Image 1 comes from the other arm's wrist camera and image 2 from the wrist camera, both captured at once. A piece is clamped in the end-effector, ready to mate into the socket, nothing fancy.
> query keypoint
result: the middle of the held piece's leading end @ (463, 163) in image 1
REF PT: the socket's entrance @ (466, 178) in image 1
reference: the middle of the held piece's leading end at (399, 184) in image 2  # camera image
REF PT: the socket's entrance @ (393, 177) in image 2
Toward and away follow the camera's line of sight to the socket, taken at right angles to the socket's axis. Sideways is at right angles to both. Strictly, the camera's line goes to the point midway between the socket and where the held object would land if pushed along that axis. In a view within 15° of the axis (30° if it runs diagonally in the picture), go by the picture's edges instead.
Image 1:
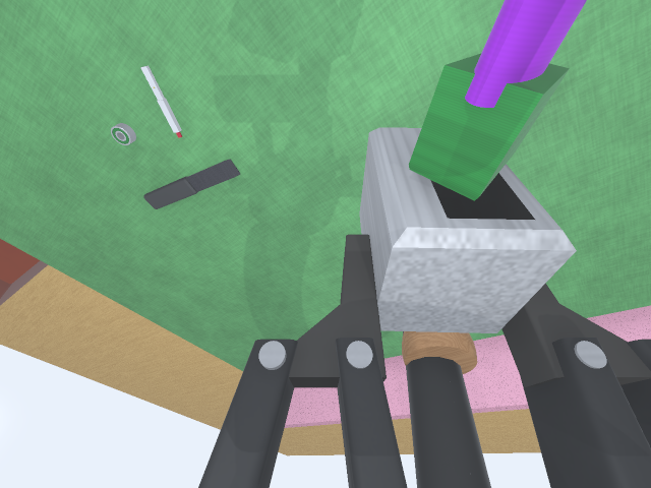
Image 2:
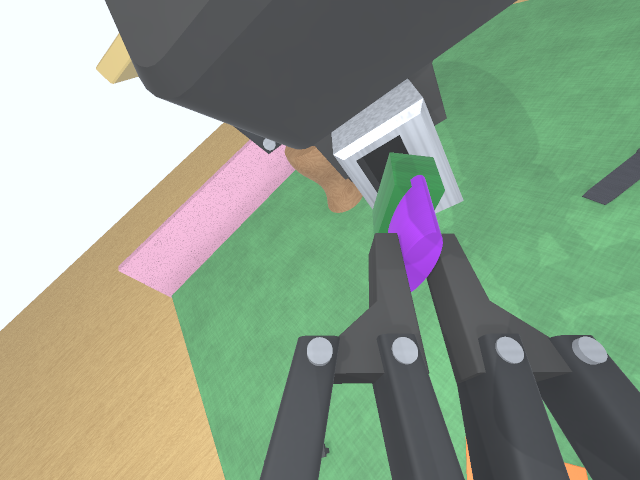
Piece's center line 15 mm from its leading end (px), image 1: (506, 79)
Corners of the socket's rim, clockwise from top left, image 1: (416, 147), (480, 148), (535, 219), (447, 218)
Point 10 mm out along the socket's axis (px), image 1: (487, 127)
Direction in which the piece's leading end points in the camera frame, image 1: [-0.11, 0.69, 0.72]
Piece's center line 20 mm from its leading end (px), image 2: (407, 228)
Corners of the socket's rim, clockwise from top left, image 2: (355, 160), (399, 134), (428, 192), (389, 211)
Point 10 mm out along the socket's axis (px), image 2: (400, 195)
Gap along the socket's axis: 1.9 mm
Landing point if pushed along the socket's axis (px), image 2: (398, 181)
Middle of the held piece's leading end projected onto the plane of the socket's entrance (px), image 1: (459, 171)
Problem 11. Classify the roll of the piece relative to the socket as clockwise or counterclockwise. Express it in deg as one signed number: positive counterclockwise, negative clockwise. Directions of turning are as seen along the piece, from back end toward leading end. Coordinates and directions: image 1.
-39
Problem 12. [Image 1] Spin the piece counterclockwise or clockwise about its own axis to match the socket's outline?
Counterclockwise
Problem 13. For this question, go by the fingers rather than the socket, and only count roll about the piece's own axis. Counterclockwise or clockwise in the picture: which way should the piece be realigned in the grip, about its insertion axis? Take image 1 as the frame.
counterclockwise
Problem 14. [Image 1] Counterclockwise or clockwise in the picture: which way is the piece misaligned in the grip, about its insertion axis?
clockwise
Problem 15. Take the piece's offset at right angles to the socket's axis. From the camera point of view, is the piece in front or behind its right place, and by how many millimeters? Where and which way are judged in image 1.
Behind, 1.8 mm
